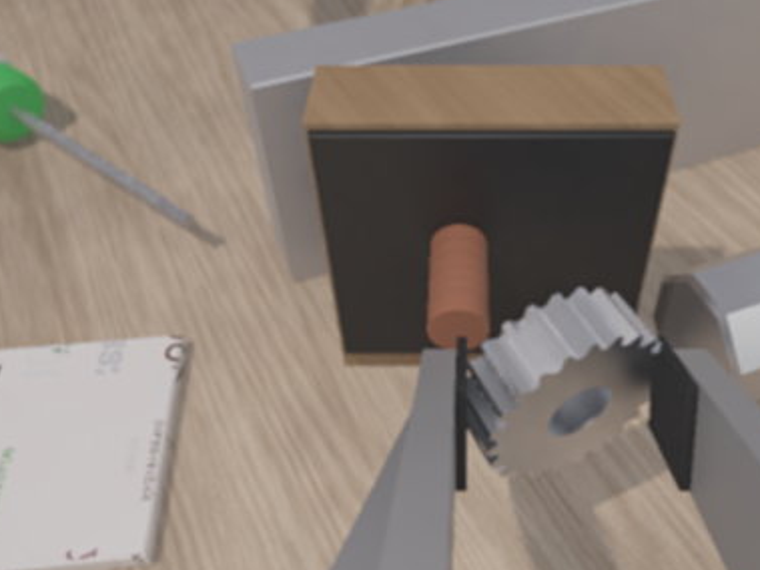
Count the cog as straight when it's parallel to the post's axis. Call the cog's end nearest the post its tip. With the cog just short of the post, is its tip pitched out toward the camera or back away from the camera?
Out toward the camera
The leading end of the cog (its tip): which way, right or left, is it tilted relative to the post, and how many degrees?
Left, 27°
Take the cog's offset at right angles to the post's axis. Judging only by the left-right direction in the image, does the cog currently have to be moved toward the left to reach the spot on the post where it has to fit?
Yes
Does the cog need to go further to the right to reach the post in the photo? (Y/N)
N
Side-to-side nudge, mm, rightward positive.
-14.0 mm
